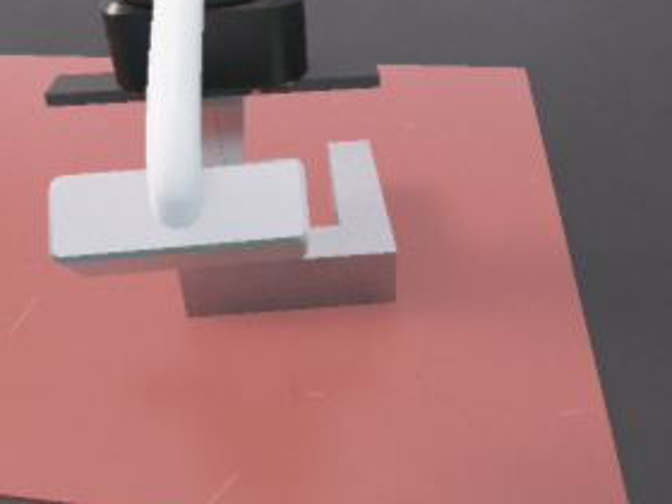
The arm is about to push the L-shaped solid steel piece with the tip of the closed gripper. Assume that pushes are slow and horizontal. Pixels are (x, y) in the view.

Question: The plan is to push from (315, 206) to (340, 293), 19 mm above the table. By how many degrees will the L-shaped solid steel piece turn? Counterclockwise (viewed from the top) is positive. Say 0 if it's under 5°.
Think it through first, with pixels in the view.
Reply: In the view, it goes mostly down.
The center of mass is at (322, 235). Projected to the push's height, it's at (322, 227).
The push's line passes through the center of mass.
Pushing down, through the center of mass, slides it with almost no turn.
Answer: 0
